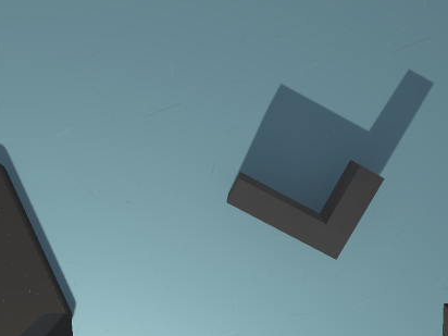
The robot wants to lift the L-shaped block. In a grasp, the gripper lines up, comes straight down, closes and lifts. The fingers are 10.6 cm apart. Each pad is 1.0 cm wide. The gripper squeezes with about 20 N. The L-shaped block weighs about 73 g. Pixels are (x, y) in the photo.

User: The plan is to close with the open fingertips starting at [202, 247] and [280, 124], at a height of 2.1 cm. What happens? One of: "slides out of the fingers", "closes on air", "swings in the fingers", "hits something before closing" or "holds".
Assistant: holds
